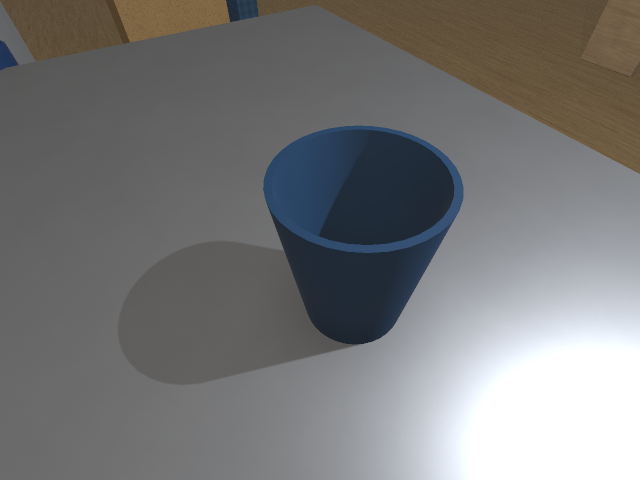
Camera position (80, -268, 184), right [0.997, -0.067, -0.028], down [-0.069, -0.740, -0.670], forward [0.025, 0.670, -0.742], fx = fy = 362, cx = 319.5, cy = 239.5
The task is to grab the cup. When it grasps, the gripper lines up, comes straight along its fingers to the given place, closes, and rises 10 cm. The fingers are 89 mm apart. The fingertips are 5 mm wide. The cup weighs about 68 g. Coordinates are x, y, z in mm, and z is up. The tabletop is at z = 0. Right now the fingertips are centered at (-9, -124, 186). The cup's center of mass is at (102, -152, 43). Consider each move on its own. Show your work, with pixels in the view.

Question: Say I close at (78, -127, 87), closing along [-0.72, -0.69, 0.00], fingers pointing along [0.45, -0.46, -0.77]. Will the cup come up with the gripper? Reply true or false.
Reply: Open fingertips: (223, 204) and (360, 116)
Their height above the table: 87 mm
Way in: clear.
The fingers overlap it by 7 mm from their tips.
They meet a corner or a slope.
That's too steep for friction to hold.
Answer: false

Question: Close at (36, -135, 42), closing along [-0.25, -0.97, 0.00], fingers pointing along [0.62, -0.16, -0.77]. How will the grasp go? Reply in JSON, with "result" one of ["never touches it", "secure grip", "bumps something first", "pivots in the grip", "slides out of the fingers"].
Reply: Open fingertips: (194, 312) and (254, 186)
Their height above the table: 42 mm
Way in: clear.
Between the pads: nothing. They close 38 mm to the side of it.
Answer: {"result": "never touches it"}
